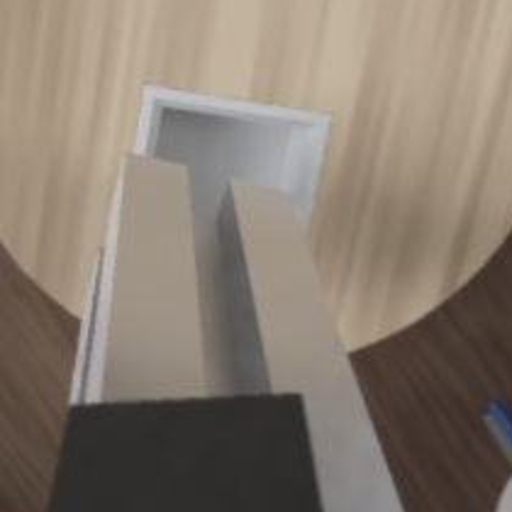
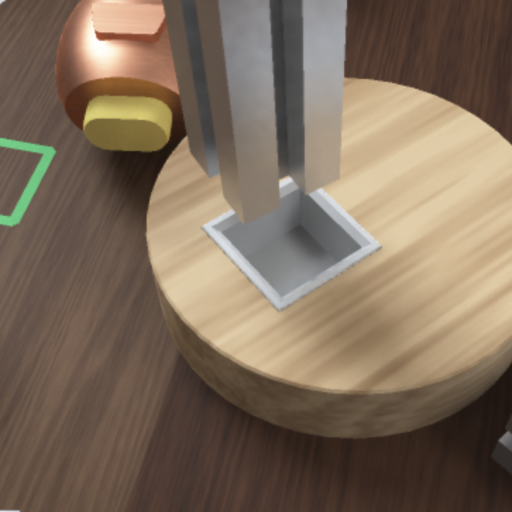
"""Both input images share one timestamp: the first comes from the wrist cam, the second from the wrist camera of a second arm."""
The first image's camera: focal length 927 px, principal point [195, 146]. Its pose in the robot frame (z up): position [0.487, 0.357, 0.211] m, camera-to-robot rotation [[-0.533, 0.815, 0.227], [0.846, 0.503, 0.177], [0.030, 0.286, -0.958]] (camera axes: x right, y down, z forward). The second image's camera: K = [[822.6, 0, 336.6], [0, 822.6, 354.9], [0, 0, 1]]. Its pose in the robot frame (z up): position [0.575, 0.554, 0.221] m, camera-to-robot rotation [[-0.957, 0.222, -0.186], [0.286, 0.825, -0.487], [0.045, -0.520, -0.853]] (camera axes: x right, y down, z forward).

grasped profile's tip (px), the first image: [185, 246]
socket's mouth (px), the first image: [222, 189]
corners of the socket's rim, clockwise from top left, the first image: [162, 108], [309, 131], [280, 266], [139, 246]
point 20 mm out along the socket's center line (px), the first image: [229, 225]
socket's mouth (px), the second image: [291, 235]
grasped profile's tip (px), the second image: [264, 165]
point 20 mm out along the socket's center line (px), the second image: [291, 189]
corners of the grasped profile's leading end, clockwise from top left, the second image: [190, 152], [282, 111], [339, 178], [244, 224]
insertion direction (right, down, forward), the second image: [-0.04, 0.52, 0.85]
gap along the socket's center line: 24.9 mm
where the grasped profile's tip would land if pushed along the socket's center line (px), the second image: [266, 224]
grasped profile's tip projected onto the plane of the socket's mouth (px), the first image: [183, 199]
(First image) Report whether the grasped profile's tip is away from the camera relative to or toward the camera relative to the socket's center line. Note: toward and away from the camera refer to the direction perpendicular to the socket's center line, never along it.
away
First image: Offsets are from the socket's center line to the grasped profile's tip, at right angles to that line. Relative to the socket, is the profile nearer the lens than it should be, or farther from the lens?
Farther
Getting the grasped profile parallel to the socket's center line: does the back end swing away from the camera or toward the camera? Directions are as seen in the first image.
toward
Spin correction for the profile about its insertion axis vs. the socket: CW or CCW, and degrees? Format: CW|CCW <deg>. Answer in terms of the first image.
CCW 6
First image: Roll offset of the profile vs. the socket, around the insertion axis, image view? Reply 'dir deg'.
cw 6
